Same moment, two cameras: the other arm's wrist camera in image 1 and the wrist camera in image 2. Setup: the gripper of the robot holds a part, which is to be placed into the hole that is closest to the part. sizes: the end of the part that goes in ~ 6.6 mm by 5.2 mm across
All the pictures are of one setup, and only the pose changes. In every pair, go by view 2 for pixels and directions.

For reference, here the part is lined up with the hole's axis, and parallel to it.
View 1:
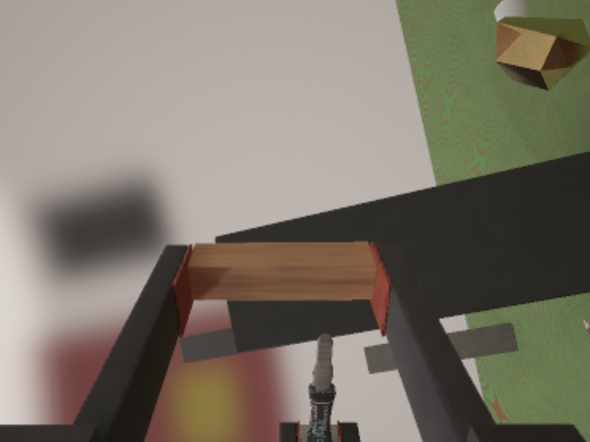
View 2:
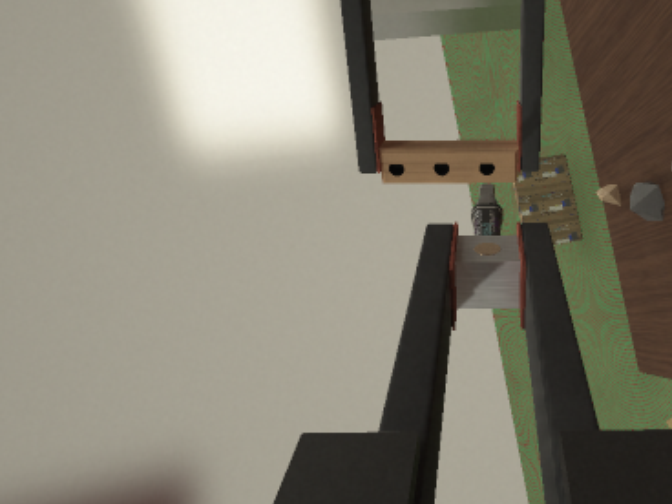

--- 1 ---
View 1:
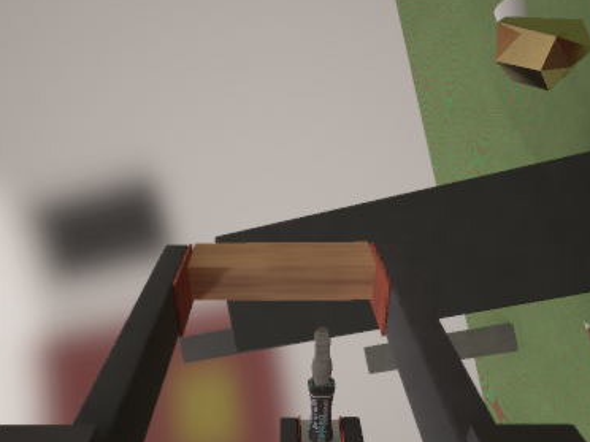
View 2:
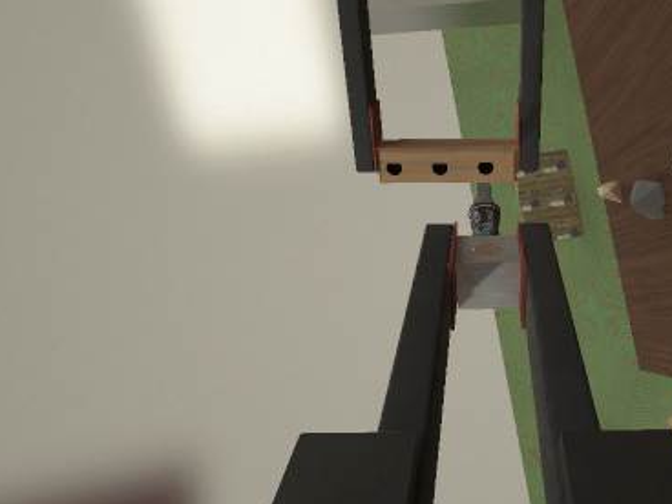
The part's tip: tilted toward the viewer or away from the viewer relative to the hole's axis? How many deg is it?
0 degrees

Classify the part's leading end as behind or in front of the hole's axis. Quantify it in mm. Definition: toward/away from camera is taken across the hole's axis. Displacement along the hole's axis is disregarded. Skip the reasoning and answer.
0.7 mm behind

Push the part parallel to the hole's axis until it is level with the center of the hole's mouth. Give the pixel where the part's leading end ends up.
[483, 168]

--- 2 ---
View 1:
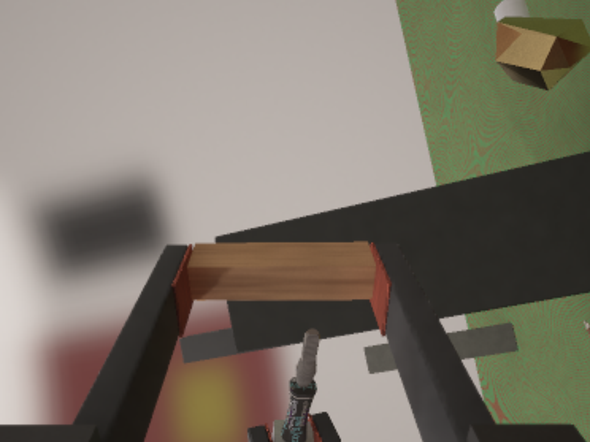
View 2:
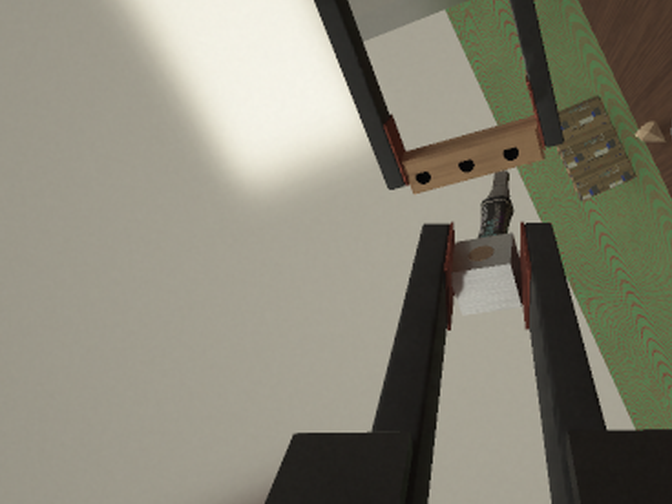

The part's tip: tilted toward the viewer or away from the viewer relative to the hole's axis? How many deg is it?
1 degree toward

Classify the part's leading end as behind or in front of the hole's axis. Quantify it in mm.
0.4 mm behind

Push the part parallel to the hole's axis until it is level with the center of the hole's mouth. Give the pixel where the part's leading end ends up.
[500, 155]
